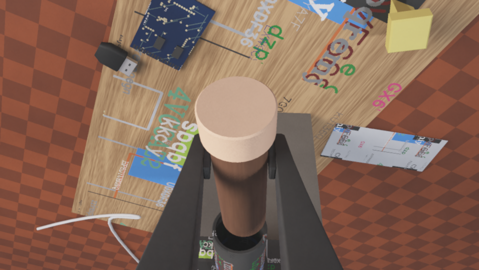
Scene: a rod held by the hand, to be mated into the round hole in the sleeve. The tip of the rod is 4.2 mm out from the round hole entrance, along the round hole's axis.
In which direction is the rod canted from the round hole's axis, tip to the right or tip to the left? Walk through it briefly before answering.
Tip at (244, 217)
50 mm back along its center line: (239, 151)
If it were straight, that would be at (245, 135)
The difference has a component of 5.9 px to the left
At about 3.17 px/mm, that's 5.9 / 3.17 = 1.9 mm
Its tail end leans asin(1.9 / 50) = 2° that way, so its tip points to the right
So: Right
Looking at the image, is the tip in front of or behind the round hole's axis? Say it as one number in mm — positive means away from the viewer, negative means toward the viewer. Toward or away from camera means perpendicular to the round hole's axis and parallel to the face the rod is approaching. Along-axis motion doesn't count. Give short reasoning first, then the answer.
Tip at (244, 217), round hole at (239, 228)
Gap along the axis ≈ 4.2 mm
Pushed straight in, it lands at (243, 222)
Its miss has a component of 5.3 px away from the viewer
Scale that way ≈ 2.11 px/mm
Offset = 5.3 / 2.11 = 2.5 mm
So: 2.5
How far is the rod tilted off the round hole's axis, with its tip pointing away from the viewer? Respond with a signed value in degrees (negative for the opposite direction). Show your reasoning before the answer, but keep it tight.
If it were straight, the rod would be seen about 31° from end-on
It's seen about 24° from end-on
Its tail end leans 31 - 24 = 7° toward the viewer, so its tip points away from the viewer
So: 7
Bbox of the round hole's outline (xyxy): [215, 207, 263, 250]
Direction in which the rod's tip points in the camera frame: [0.04, 0.59, 0.81]
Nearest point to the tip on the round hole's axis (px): (239, 223)
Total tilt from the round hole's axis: 8 deg
